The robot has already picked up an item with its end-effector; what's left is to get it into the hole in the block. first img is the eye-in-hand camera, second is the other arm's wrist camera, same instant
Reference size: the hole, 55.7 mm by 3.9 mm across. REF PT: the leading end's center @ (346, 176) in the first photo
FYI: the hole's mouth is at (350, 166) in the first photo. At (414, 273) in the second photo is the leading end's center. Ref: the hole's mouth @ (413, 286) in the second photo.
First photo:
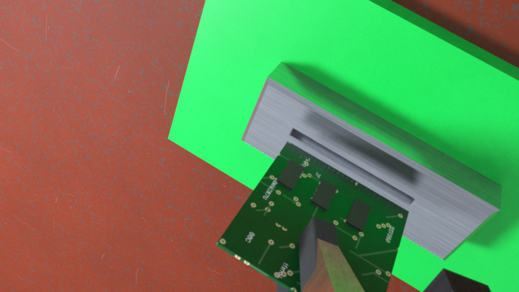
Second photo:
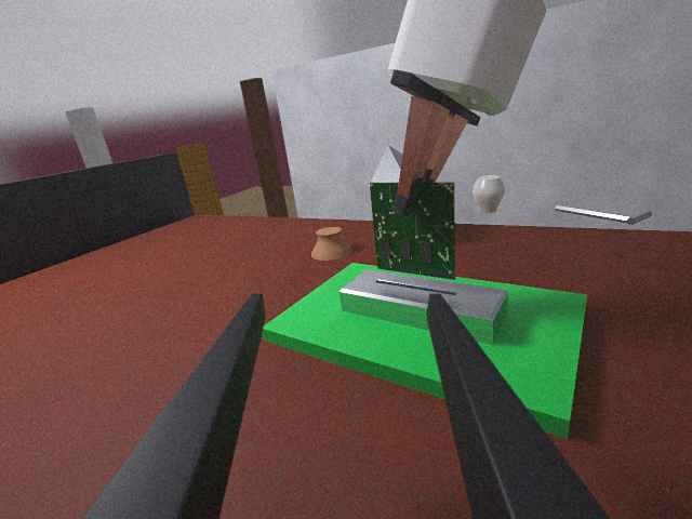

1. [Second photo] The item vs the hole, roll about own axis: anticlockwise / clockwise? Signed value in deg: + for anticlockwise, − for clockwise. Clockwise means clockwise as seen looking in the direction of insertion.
0
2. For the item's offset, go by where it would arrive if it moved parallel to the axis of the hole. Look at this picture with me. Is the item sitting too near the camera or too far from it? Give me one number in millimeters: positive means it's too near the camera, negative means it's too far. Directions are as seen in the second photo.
-1.5 mm
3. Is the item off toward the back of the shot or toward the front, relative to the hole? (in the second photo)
Toward the back
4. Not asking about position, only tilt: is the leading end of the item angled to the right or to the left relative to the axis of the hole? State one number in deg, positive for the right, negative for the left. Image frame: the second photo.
0
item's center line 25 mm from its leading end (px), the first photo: (327, 218)
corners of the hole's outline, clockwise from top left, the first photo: (293, 128), (415, 199), (409, 205), (289, 135)
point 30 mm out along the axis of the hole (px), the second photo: (411, 243)
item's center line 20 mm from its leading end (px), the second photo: (412, 244)
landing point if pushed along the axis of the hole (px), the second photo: (414, 285)
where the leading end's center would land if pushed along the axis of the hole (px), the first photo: (352, 164)
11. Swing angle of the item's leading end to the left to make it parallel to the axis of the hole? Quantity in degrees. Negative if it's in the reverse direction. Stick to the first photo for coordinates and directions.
0
